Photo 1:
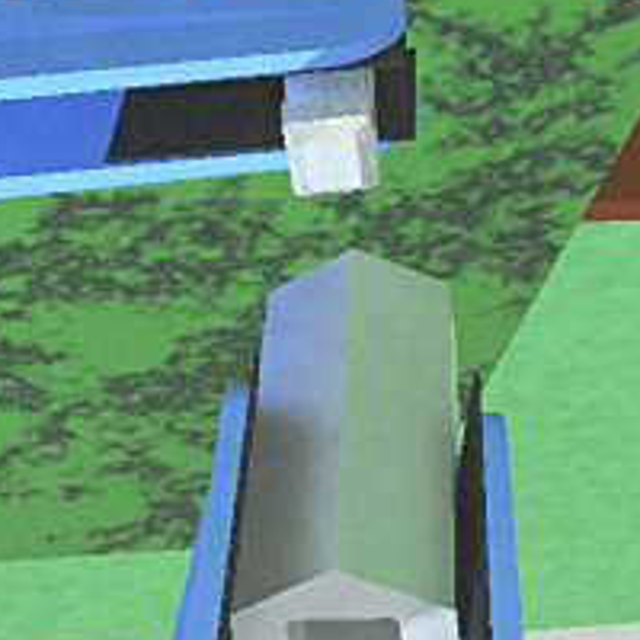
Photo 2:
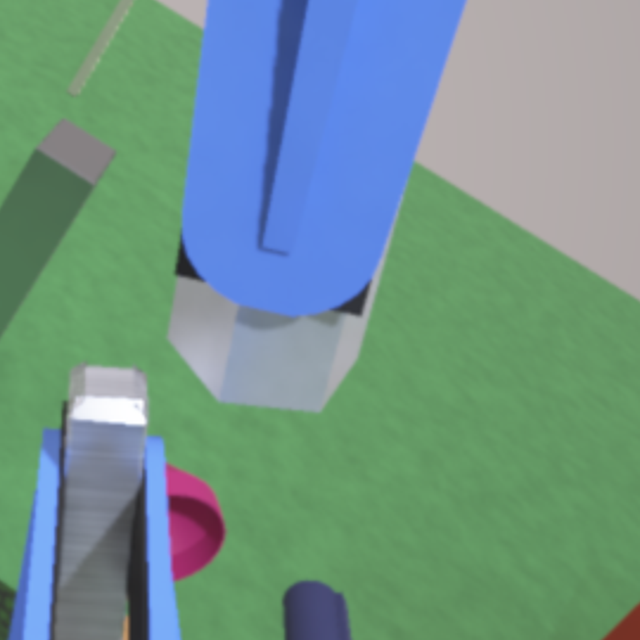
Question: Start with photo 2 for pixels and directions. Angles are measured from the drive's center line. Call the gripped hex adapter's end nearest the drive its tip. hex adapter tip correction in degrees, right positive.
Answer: 2.1
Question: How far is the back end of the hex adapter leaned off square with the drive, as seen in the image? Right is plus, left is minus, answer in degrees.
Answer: 2.1°
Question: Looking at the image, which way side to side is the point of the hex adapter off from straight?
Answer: Left
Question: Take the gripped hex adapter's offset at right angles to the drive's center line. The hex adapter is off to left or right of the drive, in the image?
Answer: Right
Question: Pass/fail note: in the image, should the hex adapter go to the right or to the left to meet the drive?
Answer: To the left
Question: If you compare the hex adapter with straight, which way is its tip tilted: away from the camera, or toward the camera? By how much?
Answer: Away from the camera, 3.4 degrees
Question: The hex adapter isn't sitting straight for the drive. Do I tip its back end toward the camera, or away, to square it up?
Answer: Away
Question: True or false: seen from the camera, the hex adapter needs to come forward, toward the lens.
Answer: True
